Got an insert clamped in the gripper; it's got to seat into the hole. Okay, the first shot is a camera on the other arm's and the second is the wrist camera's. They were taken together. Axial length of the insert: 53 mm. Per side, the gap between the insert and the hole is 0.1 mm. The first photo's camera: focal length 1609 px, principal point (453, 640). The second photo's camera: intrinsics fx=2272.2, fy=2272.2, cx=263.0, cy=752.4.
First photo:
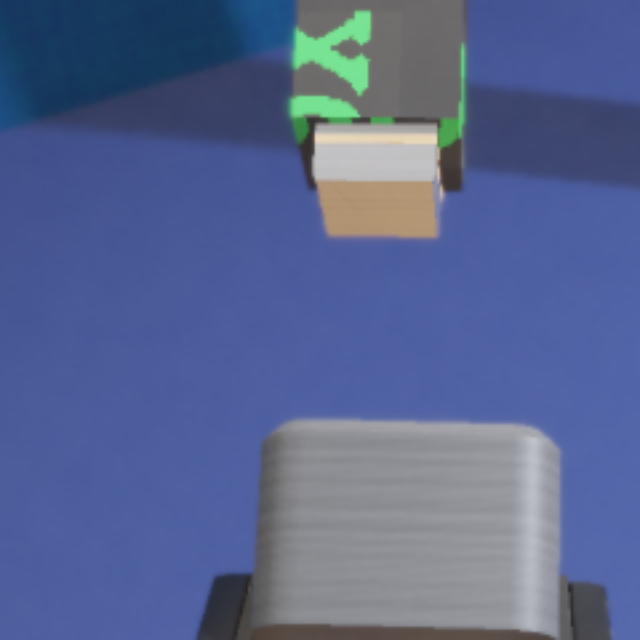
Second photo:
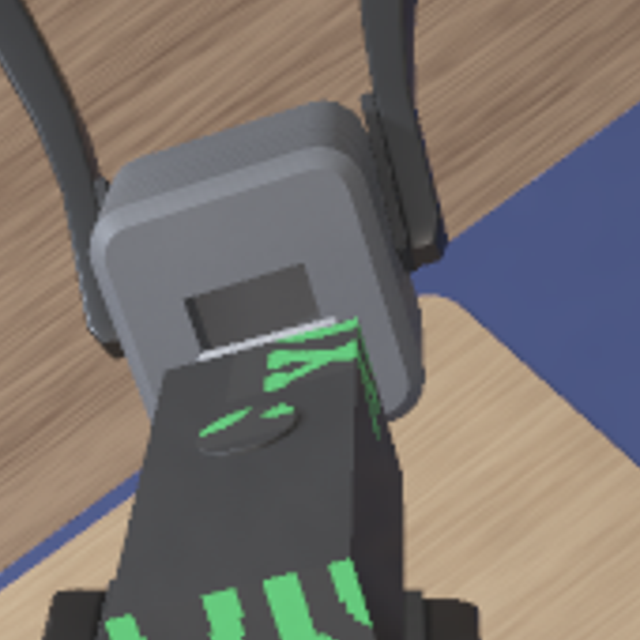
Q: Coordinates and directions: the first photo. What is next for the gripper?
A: Move the insert 5 mm right and 3 mm away from the camera. Then slide it straight in.
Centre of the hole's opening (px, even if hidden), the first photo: (415, 474)
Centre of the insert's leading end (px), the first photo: (378, 209)
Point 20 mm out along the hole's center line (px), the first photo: (421, 288)
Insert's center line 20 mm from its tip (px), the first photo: (385, 34)
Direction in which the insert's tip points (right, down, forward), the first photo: [-0.03, 0.97, -0.23]
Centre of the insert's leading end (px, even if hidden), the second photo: (287, 397)
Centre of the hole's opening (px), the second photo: (262, 339)
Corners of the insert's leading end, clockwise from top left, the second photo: (204, 353), (333, 318), (369, 440), (243, 473)
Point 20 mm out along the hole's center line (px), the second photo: (252, 414)
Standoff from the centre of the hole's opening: 27 mm
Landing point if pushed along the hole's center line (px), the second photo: (297, 296)
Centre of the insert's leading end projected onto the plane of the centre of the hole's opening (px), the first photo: (367, 463)

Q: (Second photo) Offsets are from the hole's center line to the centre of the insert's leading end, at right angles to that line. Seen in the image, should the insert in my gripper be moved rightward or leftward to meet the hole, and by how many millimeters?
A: Leftward, 3 mm

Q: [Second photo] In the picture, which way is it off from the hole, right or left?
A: right
